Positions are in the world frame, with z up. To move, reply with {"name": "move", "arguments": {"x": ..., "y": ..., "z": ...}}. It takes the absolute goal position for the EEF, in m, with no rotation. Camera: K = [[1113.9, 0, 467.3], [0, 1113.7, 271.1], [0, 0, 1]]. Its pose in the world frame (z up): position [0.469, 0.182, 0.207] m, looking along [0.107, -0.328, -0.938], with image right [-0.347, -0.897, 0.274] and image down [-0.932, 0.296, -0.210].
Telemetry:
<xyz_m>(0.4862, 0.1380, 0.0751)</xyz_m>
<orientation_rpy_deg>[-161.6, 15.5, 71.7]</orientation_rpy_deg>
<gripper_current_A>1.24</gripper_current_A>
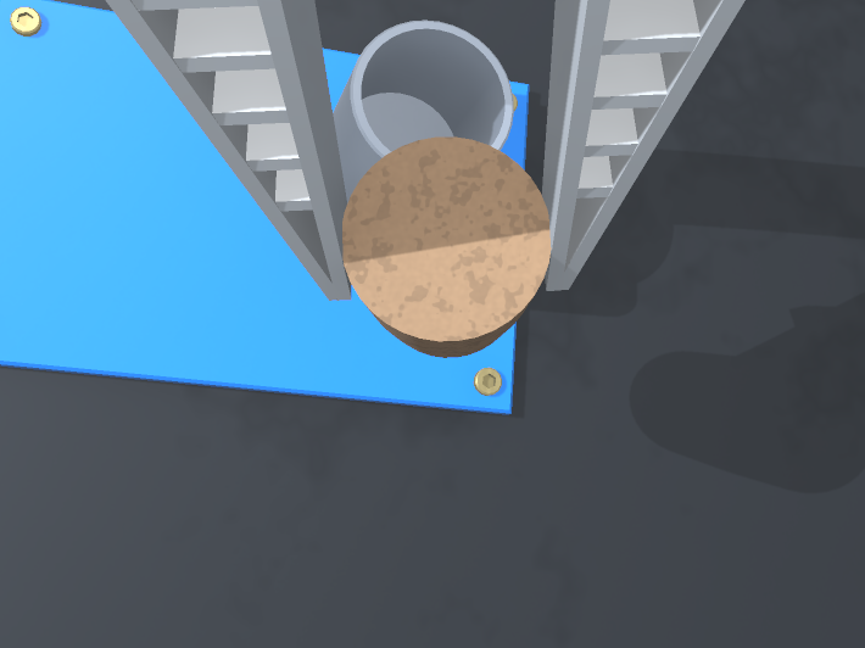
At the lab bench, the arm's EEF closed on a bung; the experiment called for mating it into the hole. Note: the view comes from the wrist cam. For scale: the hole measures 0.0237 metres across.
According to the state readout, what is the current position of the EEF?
(0.4862, 0.1380, 0.0751)

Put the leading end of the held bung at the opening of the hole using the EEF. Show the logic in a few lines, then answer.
Now at (0.4862, 0.1380, 0.0751)
Move by (0.0310, -0.0135, -0.0145)
x: 0.4862 + 0.0310 = 0.5172
y: 0.1380 - 0.0135 = 0.1245
z: 0.0751 - 0.0145 = 0.0606
Answer: {"name": "move", "arguments": {"x": 0.5172, "y": 0.1245, "z": 0.0606}}
